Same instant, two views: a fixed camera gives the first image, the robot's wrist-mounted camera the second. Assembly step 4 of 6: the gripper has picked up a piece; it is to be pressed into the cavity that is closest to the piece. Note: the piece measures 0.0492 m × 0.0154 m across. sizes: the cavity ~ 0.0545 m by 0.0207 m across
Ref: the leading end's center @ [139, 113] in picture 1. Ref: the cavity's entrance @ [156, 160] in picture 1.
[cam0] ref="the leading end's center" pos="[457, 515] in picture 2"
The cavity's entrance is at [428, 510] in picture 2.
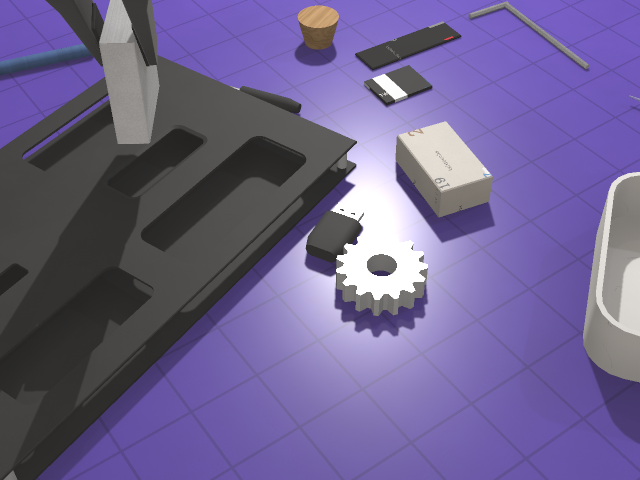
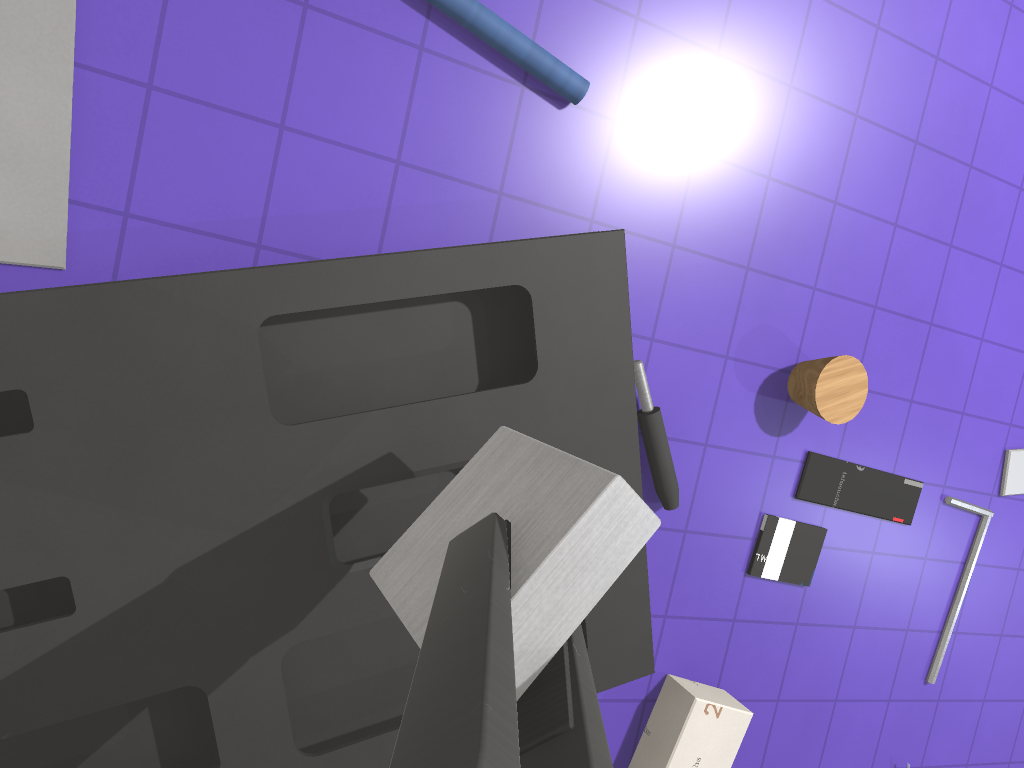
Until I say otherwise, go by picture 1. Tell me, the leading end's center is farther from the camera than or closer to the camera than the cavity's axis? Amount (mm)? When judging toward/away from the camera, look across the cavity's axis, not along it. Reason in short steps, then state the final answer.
Picture 1: leading end at [139, 113], cavity at [156, 160]
Picture 2: leading end at [457, 515], cavity at [428, 510]
Let g be the gap along the axis, d the offset away from picture 1's camera, and s the offset to the right in picture 1
s ≈ -4.2 mm
In picture 1 it looks 23.8 mm out along the axis: 0.77 g + 0.64 d = 23.8
In picture 2 it looks 4.2 mm across the axis (right is positive): 0.97 d + 0.26 s = 4.2
Solving: g = 26.4 mm, d = 5.5 mm
=> Farther, 5.5 mm

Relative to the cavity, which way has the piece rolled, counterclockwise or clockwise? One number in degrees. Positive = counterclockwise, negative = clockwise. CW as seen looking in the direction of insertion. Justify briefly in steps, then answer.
Across its leading end, its midline runs from [123, 113] to [155, 113]
Matched to the cavity, that would run from [127, 108] to [150, 118]
So it's rolled about 37° counterclockwise
=> 37

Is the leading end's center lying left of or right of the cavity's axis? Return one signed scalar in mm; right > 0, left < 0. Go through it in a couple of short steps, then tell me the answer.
Leading end at [139, 113], cavity at [156, 160]
Gap along the axis ≈ 26.4 mm
Pushed straight in, it lands at [146, 154]
Its miss has a component of 8.4 px left
Scale that way ≈ 1.99 px/mm
Offset = 8.4 / 1.99 = 4.2 mm
=> -4.2

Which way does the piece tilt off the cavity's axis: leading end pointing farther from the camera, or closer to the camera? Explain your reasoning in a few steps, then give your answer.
If it were straight, the piece would be seen about 53° from end-on
It's seen about 55° from end-on
Its back end leans 55 - 53 = 2° farther from the camera, so its leading end points closer to the camera
=> Closer
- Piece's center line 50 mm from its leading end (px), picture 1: [124, 23]
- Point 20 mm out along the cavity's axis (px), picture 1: [150, 129]
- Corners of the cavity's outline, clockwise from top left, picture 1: [103, 182], [176, 125], [206, 139], [134, 198]
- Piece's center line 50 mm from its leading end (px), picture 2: [547, 588]
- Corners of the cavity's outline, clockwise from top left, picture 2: [327, 497], [512, 457], [519, 522], [338, 568]
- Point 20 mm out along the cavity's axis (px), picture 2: [450, 533]
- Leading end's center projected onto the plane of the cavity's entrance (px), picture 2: [427, 487]
